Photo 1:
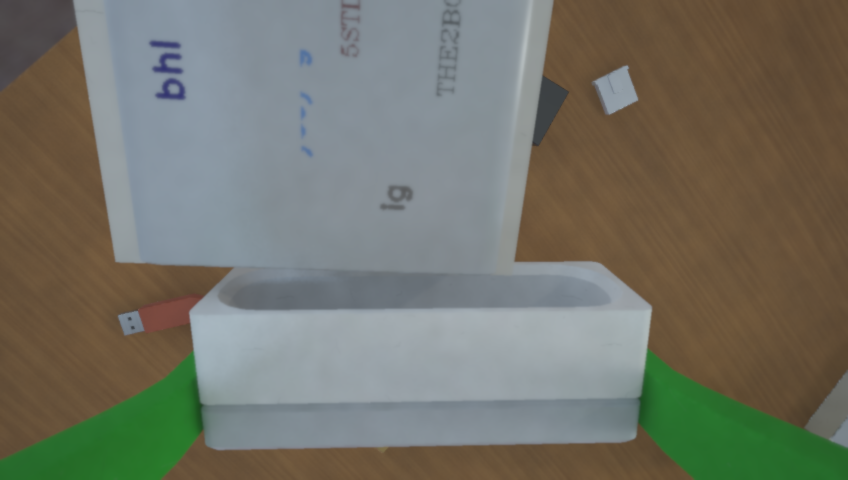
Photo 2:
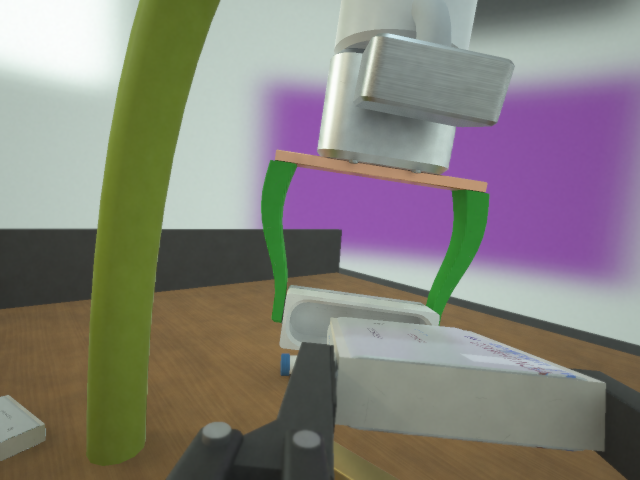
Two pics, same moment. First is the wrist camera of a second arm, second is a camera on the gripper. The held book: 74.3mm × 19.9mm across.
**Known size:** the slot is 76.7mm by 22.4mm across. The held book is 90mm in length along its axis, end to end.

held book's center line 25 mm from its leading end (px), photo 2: (409, 351)
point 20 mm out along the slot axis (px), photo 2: (366, 342)
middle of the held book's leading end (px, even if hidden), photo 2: (397, 341)
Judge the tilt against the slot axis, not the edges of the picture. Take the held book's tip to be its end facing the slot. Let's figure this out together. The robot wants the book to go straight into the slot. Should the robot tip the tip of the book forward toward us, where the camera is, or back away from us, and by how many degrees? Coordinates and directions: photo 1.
Forward toward us, 7 degrees.
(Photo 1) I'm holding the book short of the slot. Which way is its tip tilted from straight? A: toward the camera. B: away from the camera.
B
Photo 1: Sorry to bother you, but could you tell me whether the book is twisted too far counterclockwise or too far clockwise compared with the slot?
Counterclockwise
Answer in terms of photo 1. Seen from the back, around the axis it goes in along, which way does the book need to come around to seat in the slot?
Clockwise
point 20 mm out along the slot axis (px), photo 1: (421, 188)
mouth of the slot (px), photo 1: (421, 284)
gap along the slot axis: 7 mm
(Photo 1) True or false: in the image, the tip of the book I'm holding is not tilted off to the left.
False
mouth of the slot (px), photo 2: (360, 330)
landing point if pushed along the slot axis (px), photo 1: (329, 283)
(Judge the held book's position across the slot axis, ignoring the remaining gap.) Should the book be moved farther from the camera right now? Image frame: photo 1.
No
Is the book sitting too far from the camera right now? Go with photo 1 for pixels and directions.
Yes
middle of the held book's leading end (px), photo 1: (328, 250)
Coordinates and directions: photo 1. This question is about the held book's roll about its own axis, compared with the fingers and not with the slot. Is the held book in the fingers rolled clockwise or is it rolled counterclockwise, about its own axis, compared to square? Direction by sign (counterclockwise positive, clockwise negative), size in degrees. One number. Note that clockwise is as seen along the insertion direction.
0
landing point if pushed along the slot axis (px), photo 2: (394, 337)
